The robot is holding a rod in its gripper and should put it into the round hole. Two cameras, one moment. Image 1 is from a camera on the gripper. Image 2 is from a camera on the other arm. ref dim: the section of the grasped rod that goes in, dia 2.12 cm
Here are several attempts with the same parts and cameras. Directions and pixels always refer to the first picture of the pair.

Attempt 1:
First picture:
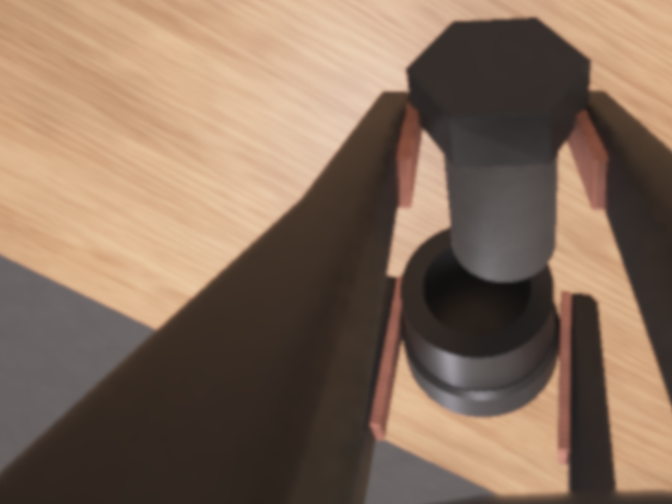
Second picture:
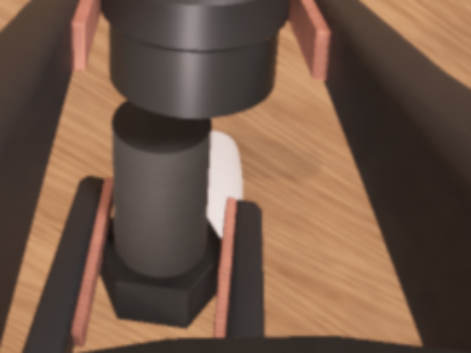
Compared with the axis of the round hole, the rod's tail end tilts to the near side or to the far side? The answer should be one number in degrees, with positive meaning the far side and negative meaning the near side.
3.8
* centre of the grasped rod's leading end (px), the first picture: (503, 238)
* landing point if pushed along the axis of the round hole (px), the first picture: (504, 276)

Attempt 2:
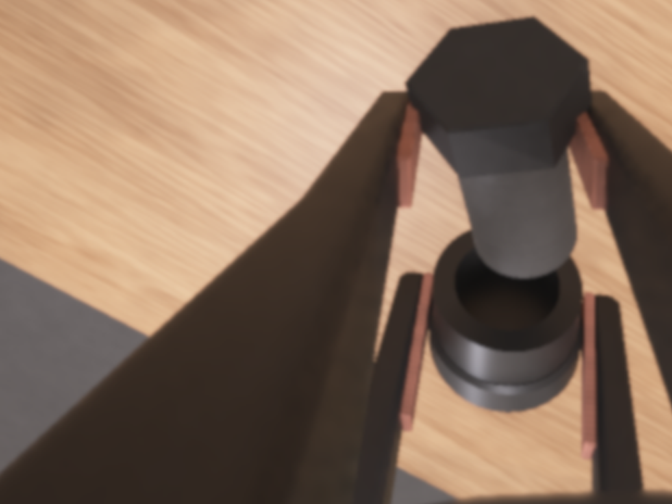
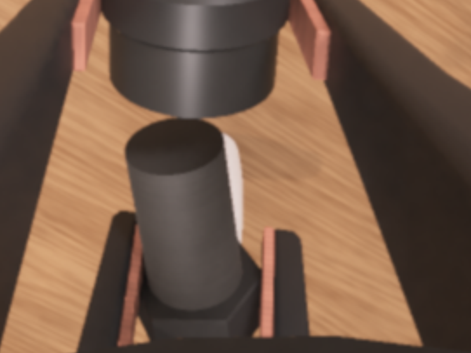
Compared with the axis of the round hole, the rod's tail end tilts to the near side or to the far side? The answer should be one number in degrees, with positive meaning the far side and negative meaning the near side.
-1.9
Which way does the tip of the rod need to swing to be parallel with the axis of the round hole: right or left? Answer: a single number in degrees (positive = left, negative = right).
9.3
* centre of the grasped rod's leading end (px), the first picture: (525, 232)
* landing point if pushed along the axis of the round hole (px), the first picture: (521, 282)

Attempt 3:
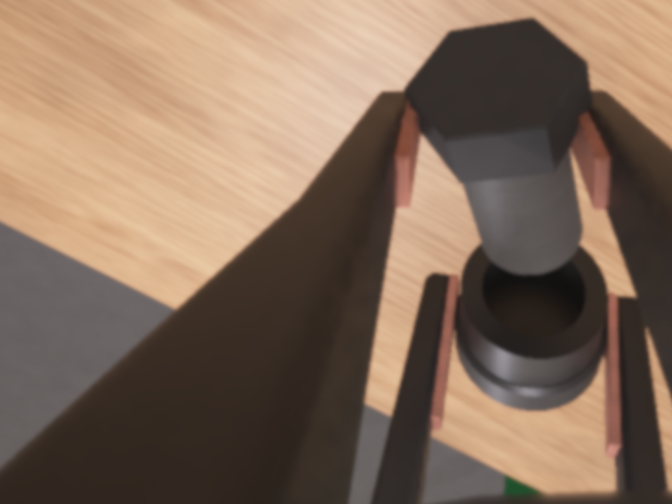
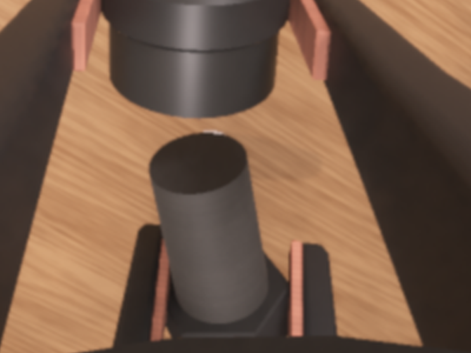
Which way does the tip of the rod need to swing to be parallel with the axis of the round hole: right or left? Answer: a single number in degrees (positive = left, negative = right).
11.3
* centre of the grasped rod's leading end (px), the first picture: (530, 229)
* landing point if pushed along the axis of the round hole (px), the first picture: (525, 284)

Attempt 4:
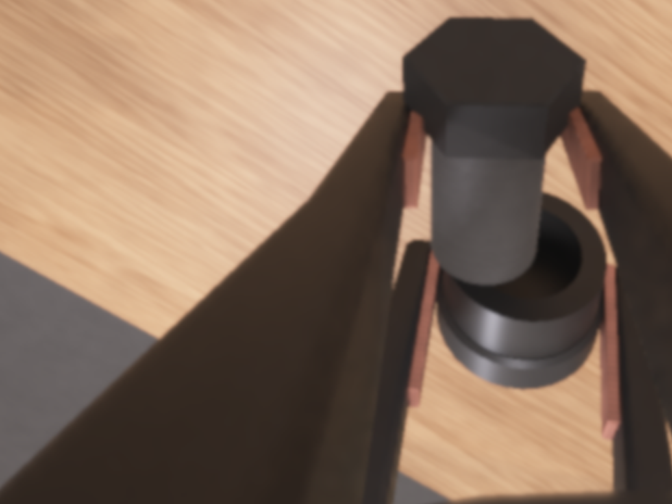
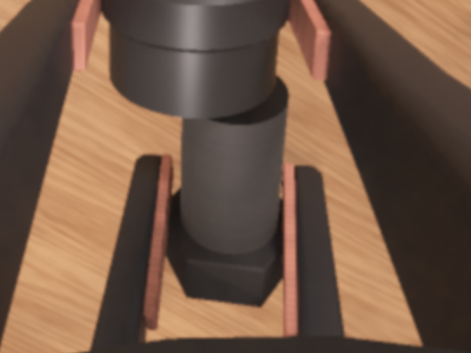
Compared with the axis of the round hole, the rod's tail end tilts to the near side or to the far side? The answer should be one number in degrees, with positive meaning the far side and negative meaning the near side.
5.7
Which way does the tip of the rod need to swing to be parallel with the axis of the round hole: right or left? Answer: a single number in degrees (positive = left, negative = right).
1.3
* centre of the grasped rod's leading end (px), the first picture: (482, 242)
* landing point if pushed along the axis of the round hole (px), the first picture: (482, 251)

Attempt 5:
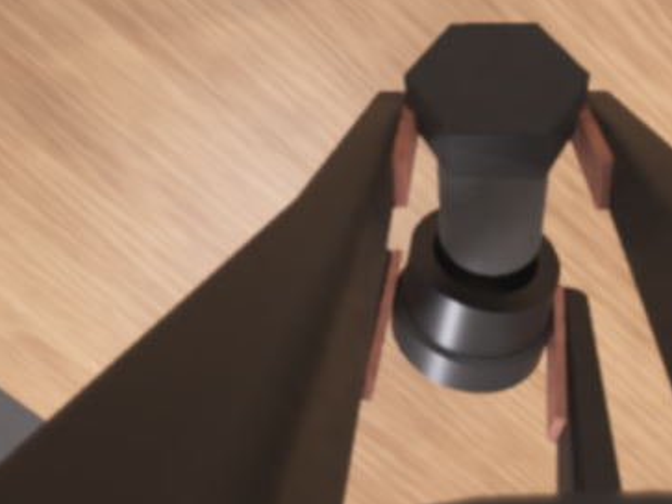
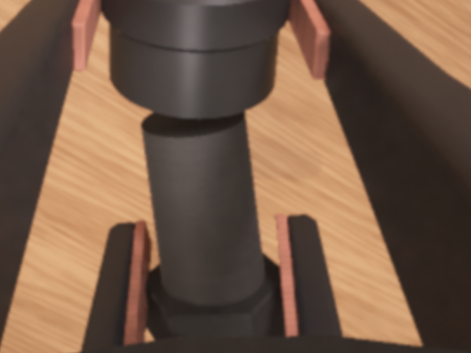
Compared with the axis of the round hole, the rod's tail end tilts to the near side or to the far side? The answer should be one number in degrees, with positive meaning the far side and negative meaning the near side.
-15.4
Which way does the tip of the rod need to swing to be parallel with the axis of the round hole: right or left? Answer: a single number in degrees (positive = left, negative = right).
6.8
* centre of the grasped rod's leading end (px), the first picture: (490, 229)
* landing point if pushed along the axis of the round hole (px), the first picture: (482, 261)

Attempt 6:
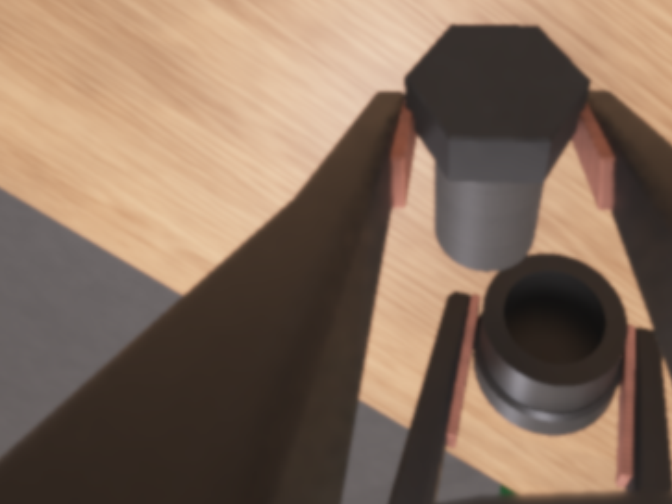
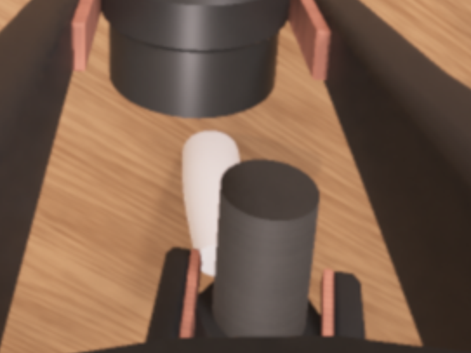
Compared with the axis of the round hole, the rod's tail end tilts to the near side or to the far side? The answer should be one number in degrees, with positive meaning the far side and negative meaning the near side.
-2.1
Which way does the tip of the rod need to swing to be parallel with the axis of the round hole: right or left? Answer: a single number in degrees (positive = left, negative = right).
-0.5
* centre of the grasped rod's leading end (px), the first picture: (484, 226)
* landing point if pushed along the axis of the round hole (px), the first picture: (479, 296)
